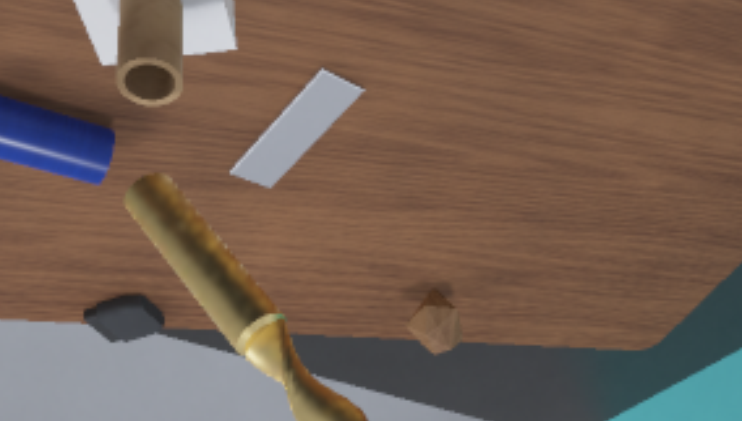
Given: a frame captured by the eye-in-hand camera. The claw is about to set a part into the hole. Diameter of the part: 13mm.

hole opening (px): [150, 82]
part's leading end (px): [146, 190]
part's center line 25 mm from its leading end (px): [197, 254]
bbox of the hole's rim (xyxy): [124, 64, 175, 100]
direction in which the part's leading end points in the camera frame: [-0.63, -0.64, 0.43]
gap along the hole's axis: 37.5 mm
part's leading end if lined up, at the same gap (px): [148, 188]

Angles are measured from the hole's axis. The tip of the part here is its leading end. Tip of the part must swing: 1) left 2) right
2

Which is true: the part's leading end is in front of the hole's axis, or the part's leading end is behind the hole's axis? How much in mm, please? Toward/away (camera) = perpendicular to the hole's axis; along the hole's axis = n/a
behind, 1.0 mm
